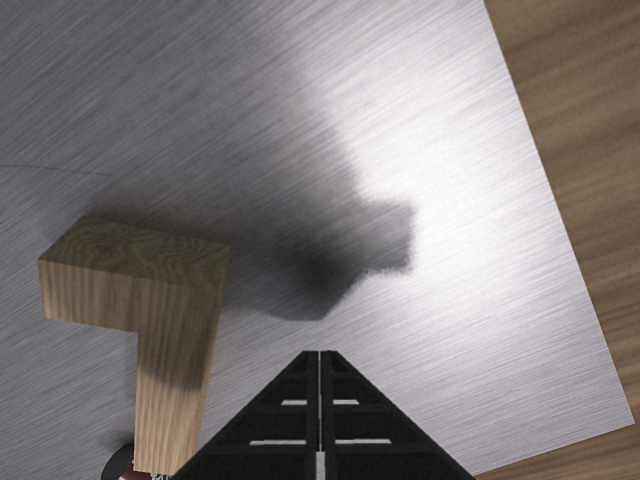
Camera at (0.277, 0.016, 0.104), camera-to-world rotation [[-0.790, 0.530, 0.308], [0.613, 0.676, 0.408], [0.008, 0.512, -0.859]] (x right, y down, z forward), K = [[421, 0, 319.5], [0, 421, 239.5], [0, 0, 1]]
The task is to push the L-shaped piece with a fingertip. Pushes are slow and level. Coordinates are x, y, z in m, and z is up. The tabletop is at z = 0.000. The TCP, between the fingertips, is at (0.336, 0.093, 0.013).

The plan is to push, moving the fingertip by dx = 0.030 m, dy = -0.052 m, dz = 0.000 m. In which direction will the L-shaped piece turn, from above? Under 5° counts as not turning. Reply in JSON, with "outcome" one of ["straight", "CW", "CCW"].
{"outcome": "CCW"}
